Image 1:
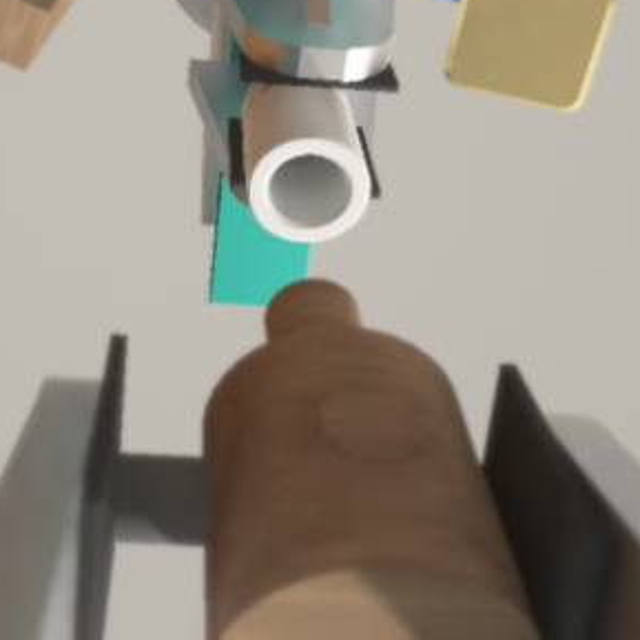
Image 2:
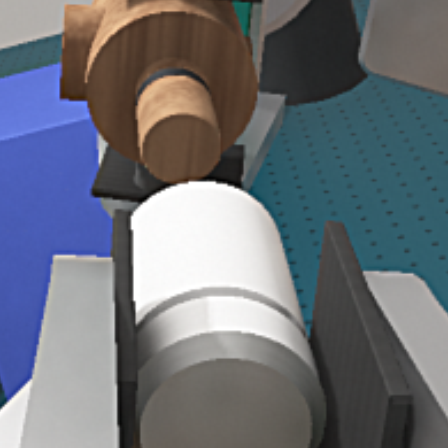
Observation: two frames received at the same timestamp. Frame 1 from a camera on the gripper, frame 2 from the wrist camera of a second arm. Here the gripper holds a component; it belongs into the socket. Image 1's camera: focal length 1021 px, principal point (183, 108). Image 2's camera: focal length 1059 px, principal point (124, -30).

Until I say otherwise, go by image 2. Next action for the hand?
Shift the component 1.7 mm toward the camera. Then push it straight in.
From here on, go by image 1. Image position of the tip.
(311, 314)
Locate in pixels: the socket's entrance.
(308, 191)
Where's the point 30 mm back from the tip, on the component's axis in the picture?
(353, 562)
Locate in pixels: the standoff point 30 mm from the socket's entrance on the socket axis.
(333, 345)
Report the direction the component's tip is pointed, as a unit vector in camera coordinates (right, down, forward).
[0.00, -0.45, 0.89]
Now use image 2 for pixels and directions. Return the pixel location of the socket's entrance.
(200, 252)
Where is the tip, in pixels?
(181, 149)
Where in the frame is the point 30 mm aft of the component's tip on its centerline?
(165, 51)
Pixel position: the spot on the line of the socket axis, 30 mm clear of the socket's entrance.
(181, 118)
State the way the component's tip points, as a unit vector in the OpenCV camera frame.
[0.02, 0.31, -0.95]
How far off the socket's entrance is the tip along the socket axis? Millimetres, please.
25.2 mm
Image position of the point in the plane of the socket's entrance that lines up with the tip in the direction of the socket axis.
(197, 269)
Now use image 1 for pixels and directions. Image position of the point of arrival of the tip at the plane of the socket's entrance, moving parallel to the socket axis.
(293, 190)
